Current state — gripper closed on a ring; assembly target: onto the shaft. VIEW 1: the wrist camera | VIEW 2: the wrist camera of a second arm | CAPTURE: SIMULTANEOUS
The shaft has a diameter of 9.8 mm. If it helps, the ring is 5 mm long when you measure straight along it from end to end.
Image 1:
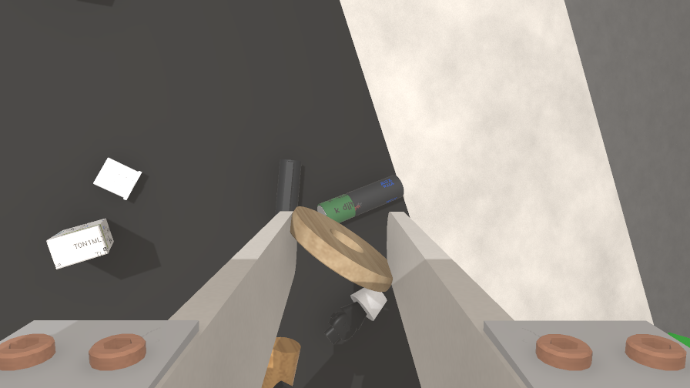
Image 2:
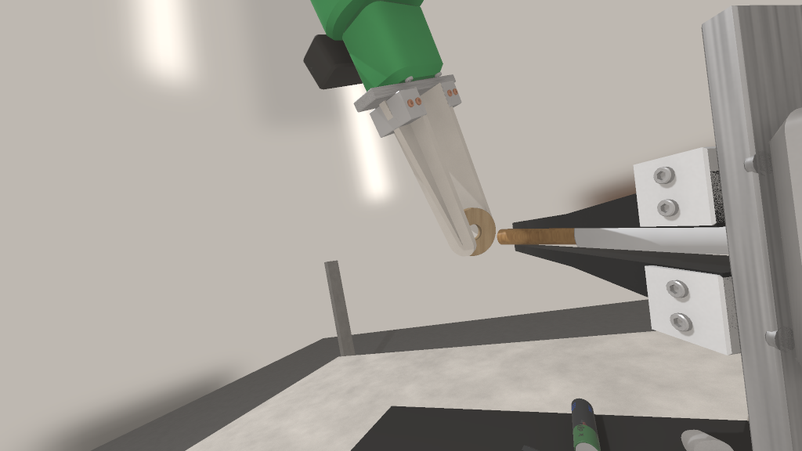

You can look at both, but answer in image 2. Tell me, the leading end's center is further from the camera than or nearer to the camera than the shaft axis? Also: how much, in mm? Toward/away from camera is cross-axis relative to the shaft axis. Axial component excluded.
further, 9 mm

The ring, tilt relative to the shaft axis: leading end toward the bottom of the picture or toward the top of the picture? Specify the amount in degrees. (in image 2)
down, 10 degrees

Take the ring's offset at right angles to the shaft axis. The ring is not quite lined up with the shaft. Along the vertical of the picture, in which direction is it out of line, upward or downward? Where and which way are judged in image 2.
Upward

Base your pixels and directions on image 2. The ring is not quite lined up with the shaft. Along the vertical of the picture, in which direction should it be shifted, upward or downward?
Downward

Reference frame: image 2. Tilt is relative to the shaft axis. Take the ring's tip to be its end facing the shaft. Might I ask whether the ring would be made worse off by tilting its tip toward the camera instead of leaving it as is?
Yes

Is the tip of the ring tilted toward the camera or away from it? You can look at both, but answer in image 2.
toward

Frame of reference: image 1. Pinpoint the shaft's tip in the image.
[284, 344]

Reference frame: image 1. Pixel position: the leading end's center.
[337, 254]

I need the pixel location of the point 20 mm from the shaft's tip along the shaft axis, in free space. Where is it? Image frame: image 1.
[297, 282]

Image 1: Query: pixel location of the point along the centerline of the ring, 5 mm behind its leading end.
[346, 240]

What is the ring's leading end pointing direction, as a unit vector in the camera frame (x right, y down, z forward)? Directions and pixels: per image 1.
[-0.55, 0.83, 0.12]

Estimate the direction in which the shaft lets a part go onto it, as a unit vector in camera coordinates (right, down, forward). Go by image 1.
[-0.21, 0.97, 0.13]

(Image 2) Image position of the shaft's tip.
[502, 236]

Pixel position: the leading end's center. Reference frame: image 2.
[474, 232]

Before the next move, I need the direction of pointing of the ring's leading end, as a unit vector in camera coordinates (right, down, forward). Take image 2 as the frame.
[0.24, 0.11, -0.97]

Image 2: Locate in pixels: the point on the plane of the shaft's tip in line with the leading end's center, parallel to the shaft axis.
[510, 230]

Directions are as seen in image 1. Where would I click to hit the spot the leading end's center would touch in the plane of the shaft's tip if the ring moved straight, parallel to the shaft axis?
[316, 350]

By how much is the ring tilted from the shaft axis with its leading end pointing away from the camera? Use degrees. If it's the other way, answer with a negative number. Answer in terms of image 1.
0
